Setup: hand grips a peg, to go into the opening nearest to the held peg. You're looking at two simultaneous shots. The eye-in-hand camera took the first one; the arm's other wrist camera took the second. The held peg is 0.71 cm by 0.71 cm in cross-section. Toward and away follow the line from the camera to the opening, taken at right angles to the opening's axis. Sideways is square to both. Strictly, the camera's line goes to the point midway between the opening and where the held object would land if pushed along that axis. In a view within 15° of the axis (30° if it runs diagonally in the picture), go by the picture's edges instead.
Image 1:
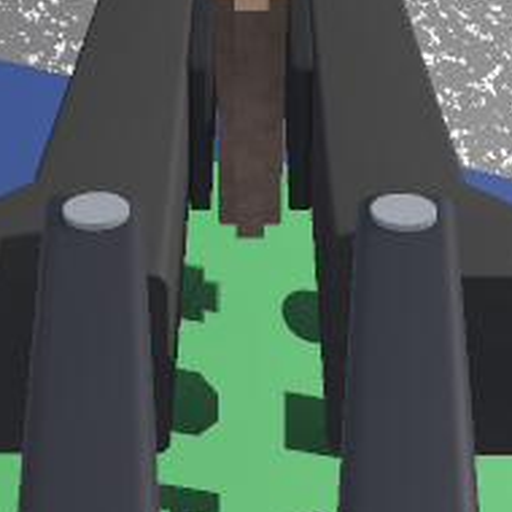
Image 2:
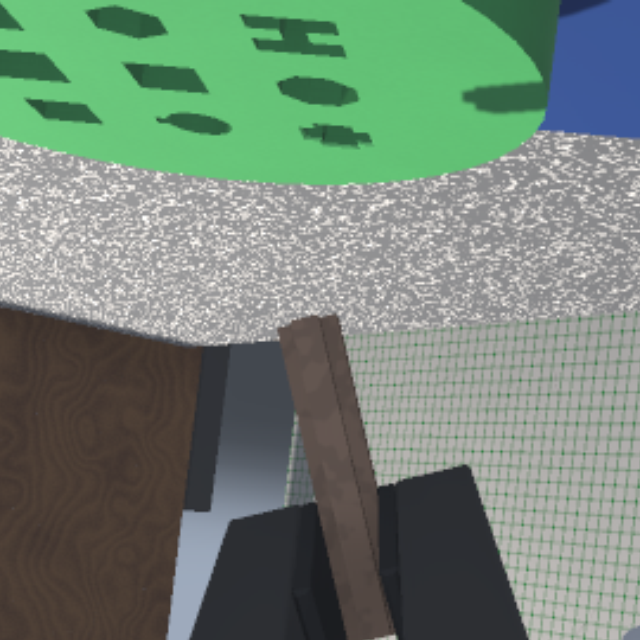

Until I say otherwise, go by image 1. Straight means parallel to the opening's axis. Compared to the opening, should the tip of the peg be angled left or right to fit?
Left.
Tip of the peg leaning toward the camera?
No
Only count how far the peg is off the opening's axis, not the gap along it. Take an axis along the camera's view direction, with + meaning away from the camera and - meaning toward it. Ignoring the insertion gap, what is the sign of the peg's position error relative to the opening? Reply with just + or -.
-
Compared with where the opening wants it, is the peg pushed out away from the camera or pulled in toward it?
Pulled in
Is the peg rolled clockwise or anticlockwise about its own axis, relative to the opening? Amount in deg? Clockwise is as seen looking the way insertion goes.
clockwise, 1°
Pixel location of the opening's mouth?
[186, 291]
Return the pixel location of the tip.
[249, 213]
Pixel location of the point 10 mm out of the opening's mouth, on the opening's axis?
[212, 247]
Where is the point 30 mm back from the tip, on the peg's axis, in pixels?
[250, 36]
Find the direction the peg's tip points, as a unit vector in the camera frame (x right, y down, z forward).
[-0.01, 0.67, 0.74]
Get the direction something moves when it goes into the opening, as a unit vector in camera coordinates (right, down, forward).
[-0.35, 0.63, 0.69]
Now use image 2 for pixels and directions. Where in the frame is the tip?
[308, 323]
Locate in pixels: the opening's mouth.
[337, 136]
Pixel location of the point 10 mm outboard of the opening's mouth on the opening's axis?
[326, 219]
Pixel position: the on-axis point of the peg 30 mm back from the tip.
[365, 573]
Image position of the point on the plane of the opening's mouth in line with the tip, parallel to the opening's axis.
[332, 125]
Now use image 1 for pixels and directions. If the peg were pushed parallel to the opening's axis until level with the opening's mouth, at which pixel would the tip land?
[185, 319]
